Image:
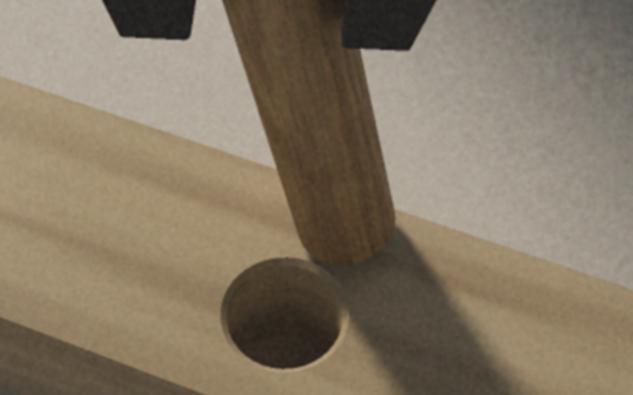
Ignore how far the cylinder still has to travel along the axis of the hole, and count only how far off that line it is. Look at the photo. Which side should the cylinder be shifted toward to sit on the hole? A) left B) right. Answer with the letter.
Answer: A
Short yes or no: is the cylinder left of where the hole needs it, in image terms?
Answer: No
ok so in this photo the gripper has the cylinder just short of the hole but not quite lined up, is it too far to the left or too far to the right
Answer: too far to the right
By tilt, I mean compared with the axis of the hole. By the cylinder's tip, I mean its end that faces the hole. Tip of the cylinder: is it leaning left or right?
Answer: Right.
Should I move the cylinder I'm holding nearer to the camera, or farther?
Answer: I should move it nearer.
